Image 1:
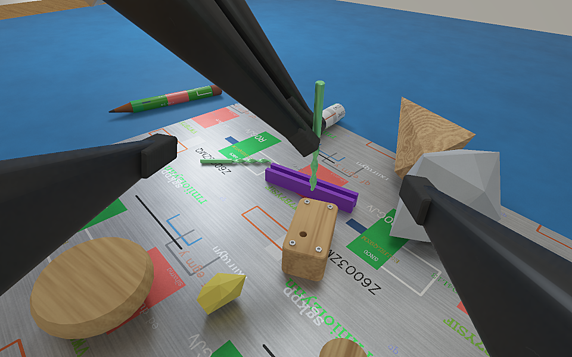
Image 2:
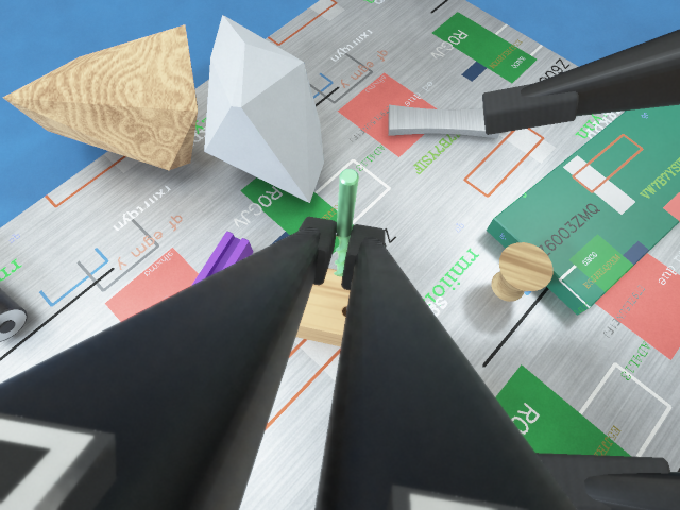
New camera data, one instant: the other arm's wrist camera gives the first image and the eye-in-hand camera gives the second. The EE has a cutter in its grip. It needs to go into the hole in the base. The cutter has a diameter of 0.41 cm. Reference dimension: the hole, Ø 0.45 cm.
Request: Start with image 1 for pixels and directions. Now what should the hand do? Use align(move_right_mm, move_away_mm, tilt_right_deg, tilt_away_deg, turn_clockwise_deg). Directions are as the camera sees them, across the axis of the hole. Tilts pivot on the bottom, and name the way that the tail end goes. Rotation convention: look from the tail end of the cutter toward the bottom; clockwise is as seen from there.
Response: align(-2.4, -3.1, 2, 3, 0)
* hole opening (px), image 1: (303, 234)
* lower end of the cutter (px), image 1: (312, 188)
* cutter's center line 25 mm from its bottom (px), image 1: (315, 151)
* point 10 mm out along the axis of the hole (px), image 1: (304, 222)
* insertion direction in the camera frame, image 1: [-0.04, 0.79, 0.61]
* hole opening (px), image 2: (347, 311)
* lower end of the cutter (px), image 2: (339, 274)
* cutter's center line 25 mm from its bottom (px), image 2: (342, 244)
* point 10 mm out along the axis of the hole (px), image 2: (347, 303)
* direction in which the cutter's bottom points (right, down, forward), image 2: [-0.03, 0.38, 0.93]
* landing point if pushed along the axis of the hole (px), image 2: (340, 305)
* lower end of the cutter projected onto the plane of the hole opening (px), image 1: (307, 230)
